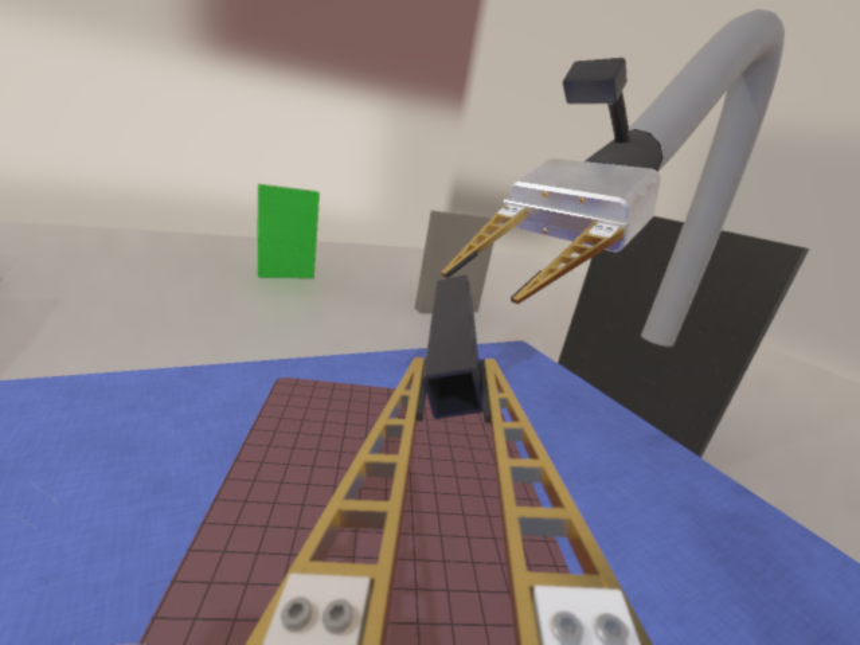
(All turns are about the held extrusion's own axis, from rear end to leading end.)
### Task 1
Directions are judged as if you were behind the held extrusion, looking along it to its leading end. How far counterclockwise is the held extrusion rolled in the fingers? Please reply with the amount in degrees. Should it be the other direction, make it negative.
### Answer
12

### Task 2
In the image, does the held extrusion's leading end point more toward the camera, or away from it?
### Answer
away
